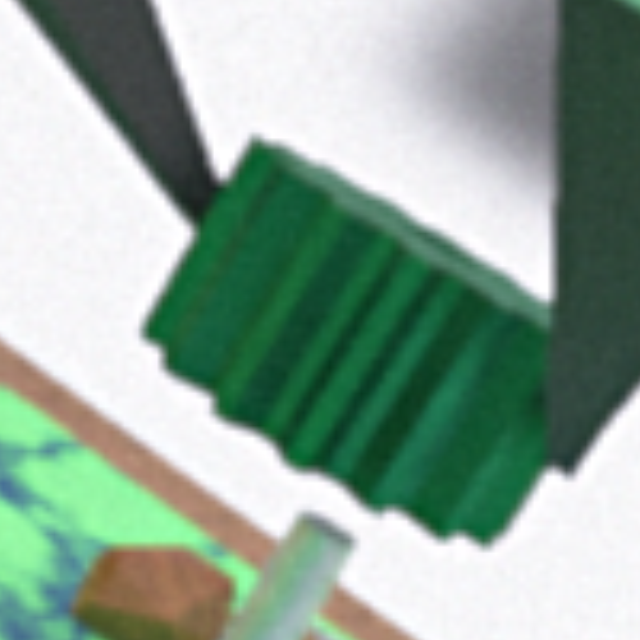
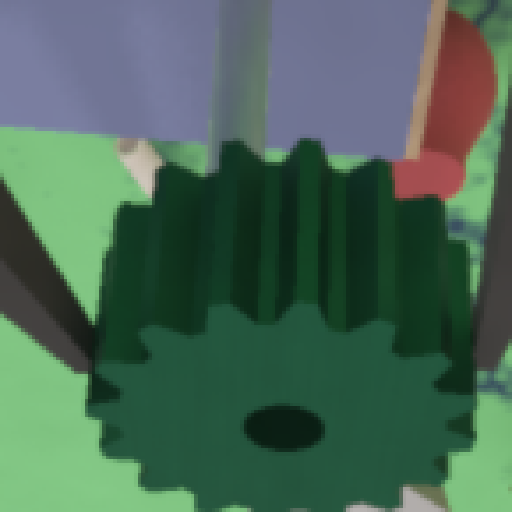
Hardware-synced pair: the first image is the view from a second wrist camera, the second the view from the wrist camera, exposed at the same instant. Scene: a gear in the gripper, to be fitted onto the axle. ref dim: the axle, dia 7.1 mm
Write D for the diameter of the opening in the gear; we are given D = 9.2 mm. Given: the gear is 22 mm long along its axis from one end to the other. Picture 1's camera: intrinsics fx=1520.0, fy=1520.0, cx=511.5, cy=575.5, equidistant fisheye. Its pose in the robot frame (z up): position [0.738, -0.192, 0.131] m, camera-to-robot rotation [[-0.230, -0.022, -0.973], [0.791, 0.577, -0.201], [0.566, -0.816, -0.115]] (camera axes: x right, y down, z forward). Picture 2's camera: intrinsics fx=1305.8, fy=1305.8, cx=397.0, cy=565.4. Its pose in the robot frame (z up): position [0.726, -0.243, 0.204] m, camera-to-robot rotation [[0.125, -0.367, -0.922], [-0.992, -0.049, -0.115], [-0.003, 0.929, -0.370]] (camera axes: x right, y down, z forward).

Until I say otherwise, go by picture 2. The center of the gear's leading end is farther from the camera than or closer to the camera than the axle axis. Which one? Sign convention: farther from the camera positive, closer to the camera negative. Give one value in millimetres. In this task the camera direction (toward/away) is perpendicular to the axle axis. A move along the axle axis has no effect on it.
3

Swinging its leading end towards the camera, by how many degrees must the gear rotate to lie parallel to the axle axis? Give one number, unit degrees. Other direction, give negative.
0.4

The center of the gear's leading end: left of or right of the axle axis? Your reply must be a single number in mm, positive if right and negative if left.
7

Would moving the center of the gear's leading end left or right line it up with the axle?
Left

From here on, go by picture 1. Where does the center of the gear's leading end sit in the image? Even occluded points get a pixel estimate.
(323, 428)

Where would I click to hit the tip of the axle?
(329, 527)

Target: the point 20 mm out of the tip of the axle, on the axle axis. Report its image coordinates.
(435, 357)

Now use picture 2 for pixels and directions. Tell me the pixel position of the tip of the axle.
(232, 208)

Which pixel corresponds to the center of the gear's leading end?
(289, 275)

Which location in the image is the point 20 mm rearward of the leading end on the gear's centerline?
(284, 413)

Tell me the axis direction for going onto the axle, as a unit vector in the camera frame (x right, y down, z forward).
[-0.01, -0.88, 0.47]

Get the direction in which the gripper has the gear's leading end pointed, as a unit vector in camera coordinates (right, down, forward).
[-0.01, -0.88, 0.48]

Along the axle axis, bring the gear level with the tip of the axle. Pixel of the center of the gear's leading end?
(291, 230)

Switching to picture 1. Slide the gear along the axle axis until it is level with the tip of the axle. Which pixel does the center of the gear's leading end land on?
(287, 486)

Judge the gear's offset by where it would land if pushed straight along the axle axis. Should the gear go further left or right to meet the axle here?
right

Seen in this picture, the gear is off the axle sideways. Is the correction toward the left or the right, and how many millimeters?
Toward the right, 6 mm
